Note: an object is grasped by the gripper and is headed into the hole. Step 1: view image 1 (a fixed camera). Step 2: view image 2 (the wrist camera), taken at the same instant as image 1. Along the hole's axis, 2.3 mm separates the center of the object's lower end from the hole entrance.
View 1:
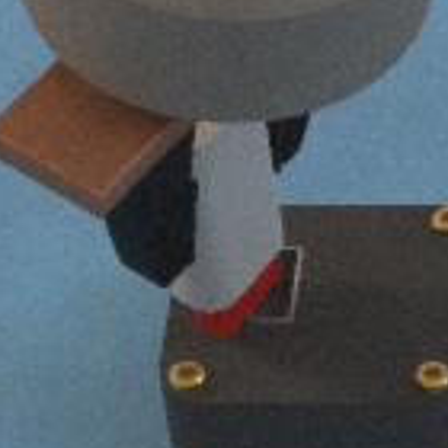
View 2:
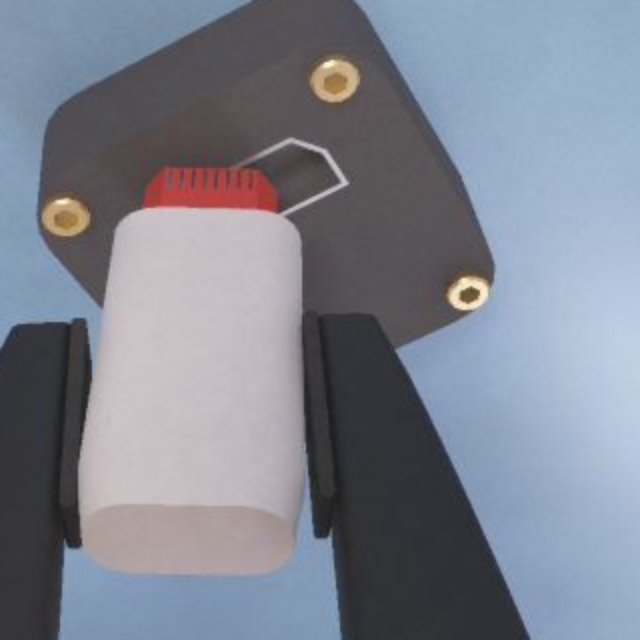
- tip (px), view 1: (234,297)
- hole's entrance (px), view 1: (266,284)
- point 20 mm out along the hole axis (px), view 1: (255,198)
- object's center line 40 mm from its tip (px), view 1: (206,142)
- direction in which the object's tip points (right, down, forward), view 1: [0.07, 0.66, 0.75]
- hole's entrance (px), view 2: (266,187)
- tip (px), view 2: (211,193)
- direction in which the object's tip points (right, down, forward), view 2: [0.01, -0.58, 0.82]
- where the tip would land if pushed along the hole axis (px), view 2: (210,182)
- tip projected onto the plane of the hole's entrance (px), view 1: (235,307)
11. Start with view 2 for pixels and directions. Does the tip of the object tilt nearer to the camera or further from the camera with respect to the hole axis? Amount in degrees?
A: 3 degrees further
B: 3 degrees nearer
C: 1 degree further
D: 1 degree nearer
B
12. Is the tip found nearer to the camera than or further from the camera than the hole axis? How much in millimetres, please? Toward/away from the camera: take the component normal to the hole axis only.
nearer, 2 mm
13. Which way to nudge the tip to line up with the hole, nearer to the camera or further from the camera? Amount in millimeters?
further, 2 mm
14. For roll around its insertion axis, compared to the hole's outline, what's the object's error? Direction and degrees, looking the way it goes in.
Clockwise 30°
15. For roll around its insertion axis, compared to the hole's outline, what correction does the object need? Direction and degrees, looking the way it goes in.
Counterclockwise 30°
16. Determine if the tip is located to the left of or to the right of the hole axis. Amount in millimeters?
left, 7 mm
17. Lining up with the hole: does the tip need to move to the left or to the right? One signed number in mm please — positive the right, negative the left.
7
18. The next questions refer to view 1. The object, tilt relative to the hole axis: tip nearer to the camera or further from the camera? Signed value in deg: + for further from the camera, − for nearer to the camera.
7
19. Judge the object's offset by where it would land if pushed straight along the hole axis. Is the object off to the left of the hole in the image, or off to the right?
It's off to the left.
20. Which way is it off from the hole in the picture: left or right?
Left
